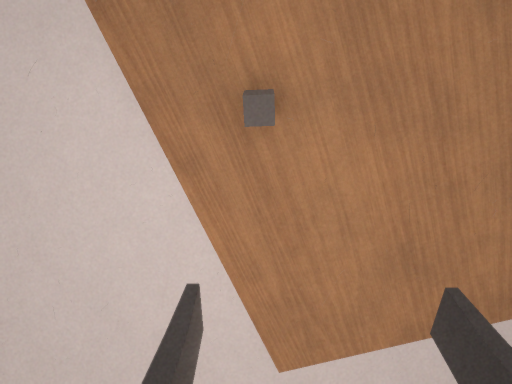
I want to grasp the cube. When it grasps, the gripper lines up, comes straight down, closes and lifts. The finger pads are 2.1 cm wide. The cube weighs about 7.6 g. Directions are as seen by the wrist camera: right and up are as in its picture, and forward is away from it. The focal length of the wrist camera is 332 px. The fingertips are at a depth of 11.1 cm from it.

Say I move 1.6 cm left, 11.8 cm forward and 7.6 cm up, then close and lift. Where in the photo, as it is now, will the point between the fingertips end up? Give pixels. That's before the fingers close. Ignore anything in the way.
(263, 138)

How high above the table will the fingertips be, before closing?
1.5 cm

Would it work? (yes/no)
no

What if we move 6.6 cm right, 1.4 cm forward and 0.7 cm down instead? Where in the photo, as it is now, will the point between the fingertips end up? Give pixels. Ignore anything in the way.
(486, 316)

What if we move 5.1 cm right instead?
(471, 309)
